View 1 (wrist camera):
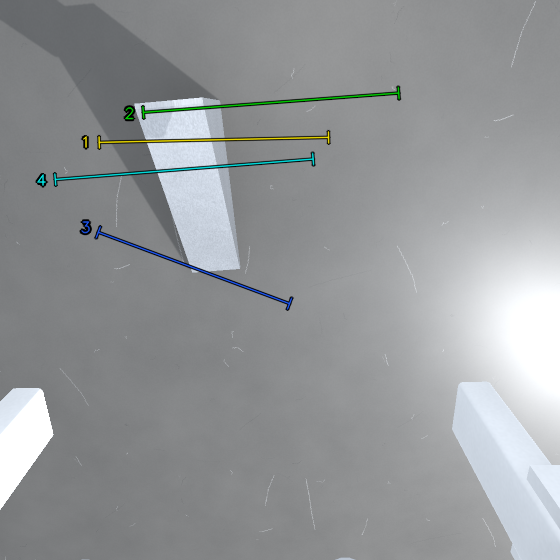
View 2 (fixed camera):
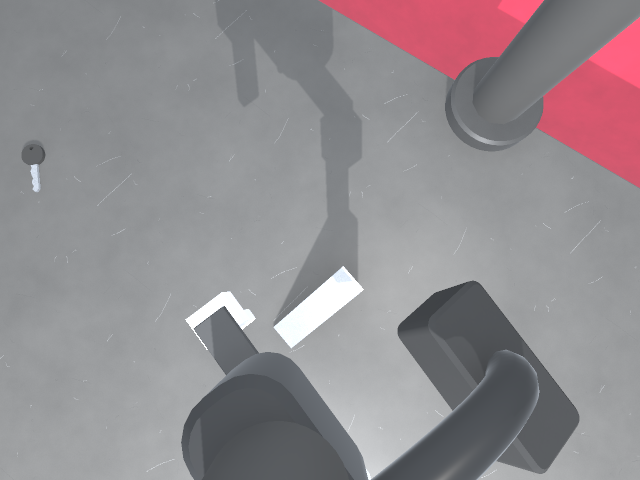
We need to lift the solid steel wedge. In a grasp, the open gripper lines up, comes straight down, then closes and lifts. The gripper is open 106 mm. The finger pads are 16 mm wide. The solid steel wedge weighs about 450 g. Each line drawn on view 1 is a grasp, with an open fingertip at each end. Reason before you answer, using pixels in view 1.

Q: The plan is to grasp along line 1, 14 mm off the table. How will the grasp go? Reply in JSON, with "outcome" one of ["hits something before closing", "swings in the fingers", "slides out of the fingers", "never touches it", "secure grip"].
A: Open fingertips: (99, 142) and (328, 137)
Way in: clear.
The fingers overlap it by 32 mm from their tips.
Width at the pads: 26 mm
Once gripped, the pads press on it head-on.
Weight: about 450 g
Center of mass: (196, 170), 14 mm horizontally from the middle of where it's gripped
The pads can hold that.
Answer: {"outcome": "secure grip"}
